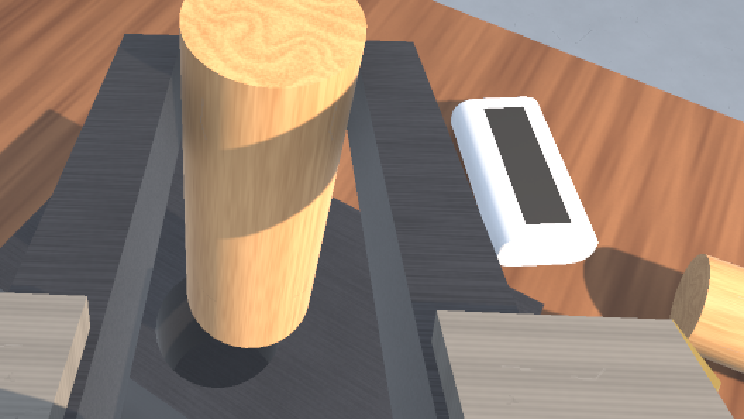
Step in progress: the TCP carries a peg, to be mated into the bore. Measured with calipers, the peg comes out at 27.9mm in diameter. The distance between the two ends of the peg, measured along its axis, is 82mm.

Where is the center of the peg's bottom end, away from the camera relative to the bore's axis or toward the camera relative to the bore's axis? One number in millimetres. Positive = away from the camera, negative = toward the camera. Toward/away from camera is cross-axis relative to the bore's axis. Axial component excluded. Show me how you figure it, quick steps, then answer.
Leading end at [248, 288], bore at [218, 324]
Gap along the axis ≈ 18.1 mm
Pushed straight in, it lands at [248, 324]
Its miss has a component of 1.2 px toward the camera
Scale that way ≈ 3.9 px/mm
Offset = 1.2 / 3.9 = 0.3 mm
Answer: -0.3

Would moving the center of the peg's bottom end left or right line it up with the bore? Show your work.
Leading end at [248, 288], bore at [218, 324]
Gap along the axis ≈ 18.1 mm
Pushed straight in, it lands at [248, 324]
Its miss has a component of 29.4 px right
Scale that way ≈ 4.1 px/mm
Offset = 29.4 / 4.1 = 7.2 mm
Answer: left

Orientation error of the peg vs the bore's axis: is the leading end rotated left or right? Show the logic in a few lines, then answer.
Leading end at [248, 288]
50 mm back along its center line: [260, 151]
If it were straight, that would be at [249, 151]
The difference has a component of 11.8 px right
At about 5.58 px/mm, that's 11.8 / 5.58 = 2.1 mm
Its rear end leans asin(2.1 / 50) = 2° that way, so its leading end points left
Answer: left

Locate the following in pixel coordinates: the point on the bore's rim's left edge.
[156, 326]

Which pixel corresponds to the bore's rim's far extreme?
[218, 268]

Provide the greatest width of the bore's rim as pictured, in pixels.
126 px

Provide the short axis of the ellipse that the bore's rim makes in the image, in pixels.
119 px

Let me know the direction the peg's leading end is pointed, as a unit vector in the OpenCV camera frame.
[-0.03, 0.69, 0.72]

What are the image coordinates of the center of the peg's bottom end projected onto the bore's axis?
[216, 288]
